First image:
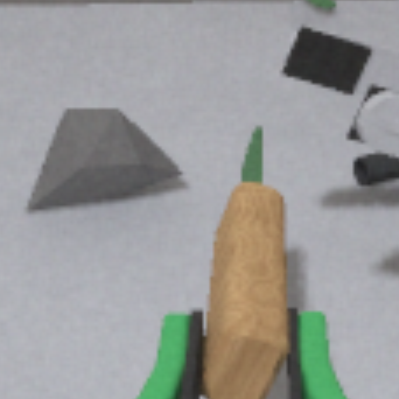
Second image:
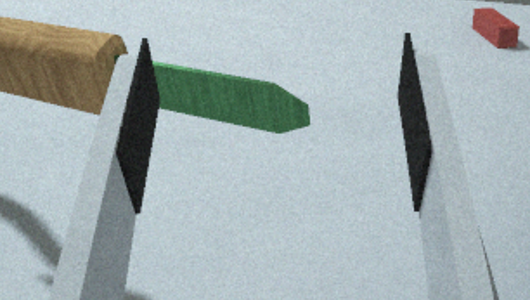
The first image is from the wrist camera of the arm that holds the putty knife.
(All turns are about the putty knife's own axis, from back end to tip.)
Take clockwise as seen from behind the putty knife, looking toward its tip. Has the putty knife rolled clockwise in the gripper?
yes
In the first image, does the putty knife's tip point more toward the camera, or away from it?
away
